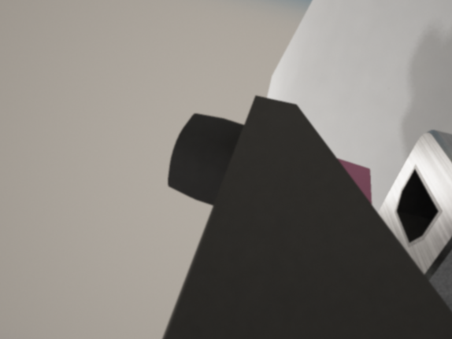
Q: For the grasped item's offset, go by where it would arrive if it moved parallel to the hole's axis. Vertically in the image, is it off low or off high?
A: Low
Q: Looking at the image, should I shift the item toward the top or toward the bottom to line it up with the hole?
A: Shift it toward the top of the image.
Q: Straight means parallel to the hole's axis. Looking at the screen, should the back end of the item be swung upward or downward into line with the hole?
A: downward
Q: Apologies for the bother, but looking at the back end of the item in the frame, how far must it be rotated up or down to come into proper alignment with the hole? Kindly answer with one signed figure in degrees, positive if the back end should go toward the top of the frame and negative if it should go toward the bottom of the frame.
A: -5°
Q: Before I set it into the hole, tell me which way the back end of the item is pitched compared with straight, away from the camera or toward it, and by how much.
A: Away from the camera by 7°
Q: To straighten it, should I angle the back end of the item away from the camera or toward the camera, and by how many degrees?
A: Toward the camera, 7 degrees
